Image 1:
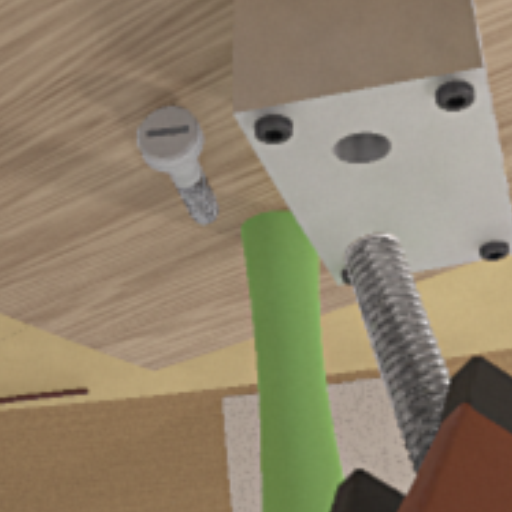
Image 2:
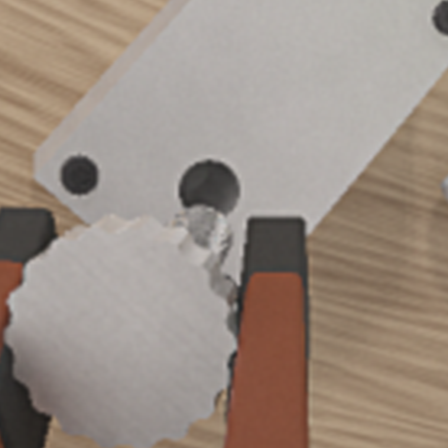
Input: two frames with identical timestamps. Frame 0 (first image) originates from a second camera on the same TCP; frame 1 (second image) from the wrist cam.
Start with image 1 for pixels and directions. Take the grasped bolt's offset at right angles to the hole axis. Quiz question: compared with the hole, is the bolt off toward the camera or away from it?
Toward it
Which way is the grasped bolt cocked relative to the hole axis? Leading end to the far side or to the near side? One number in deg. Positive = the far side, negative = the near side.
12
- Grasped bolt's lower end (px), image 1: (372, 250)
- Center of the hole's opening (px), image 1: (362, 148)
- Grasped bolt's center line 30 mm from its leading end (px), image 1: (426, 406)
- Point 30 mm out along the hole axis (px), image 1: (379, 303)
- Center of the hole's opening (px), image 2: (209, 190)
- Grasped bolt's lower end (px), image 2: (200, 236)
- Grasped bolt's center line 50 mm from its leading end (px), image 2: (141, 312)
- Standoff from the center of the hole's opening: 23 mm
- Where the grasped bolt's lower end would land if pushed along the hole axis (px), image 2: (182, 213)
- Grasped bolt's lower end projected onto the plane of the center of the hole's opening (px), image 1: (359, 130)
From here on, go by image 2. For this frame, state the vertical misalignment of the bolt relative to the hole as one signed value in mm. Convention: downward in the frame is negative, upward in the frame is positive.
-4 mm
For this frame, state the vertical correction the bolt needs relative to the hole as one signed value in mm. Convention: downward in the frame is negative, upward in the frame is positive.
+4 mm
